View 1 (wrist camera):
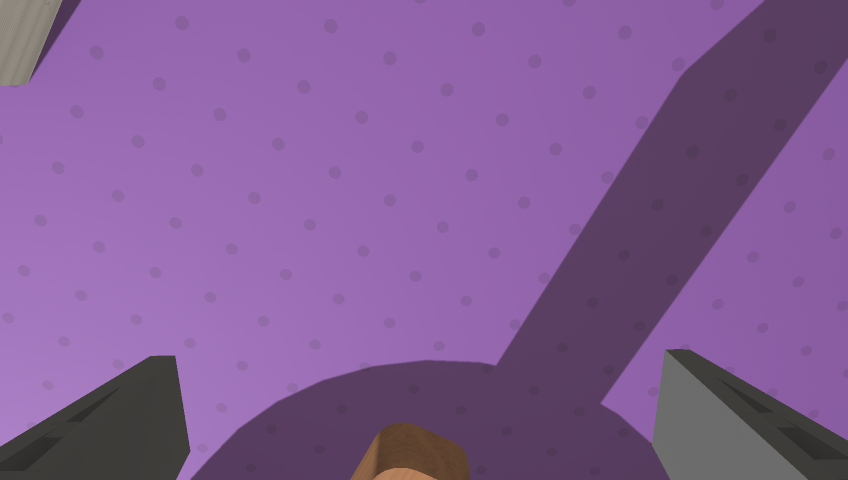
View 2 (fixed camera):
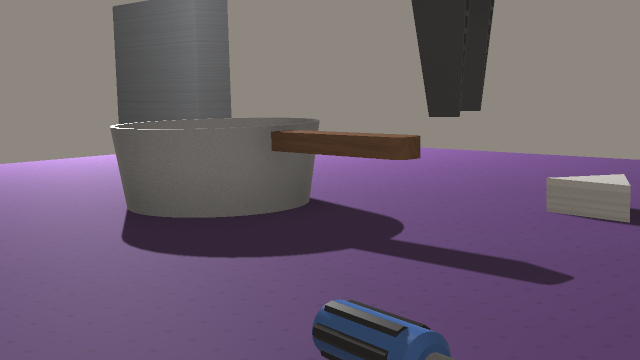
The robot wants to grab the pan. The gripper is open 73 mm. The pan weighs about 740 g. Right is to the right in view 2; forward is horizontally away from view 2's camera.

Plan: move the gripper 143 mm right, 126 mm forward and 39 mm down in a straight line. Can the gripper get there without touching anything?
Yes
